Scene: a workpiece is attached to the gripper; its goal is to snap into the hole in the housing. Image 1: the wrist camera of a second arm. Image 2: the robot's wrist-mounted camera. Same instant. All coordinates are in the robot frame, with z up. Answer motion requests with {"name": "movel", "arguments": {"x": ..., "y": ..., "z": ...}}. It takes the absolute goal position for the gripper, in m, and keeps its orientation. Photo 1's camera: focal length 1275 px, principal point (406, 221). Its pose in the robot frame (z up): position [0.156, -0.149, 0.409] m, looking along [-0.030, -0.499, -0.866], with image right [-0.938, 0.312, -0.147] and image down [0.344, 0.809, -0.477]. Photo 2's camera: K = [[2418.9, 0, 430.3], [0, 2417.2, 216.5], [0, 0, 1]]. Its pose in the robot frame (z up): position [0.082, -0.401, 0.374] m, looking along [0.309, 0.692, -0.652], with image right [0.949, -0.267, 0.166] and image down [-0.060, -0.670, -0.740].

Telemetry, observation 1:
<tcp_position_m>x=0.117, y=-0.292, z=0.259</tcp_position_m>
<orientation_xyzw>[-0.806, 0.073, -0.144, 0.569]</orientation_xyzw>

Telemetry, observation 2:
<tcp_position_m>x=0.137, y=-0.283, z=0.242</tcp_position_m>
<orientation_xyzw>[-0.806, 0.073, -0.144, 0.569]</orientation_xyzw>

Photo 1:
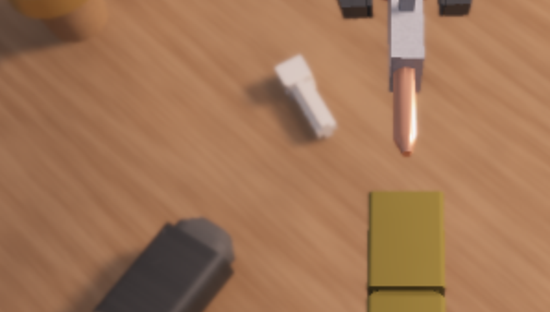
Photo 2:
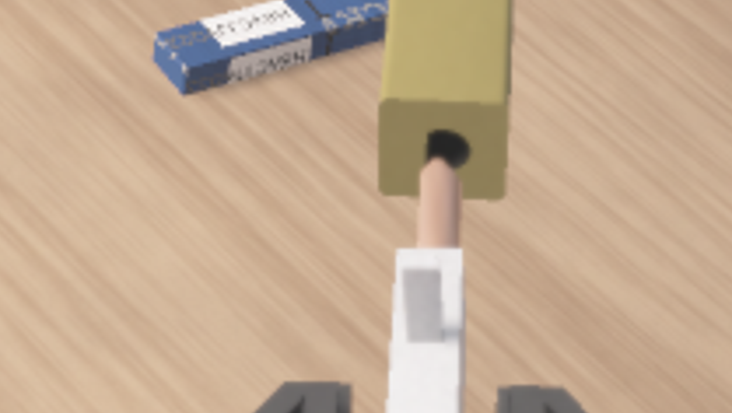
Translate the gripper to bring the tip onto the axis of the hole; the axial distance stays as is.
{"name": "movel", "arguments": {"x": 0.138, "y": -0.283, "z": 0.238}}

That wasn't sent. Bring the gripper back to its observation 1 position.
{"name": "movel", "arguments": {"x": 0.117, "y": -0.292, "z": 0.259}}
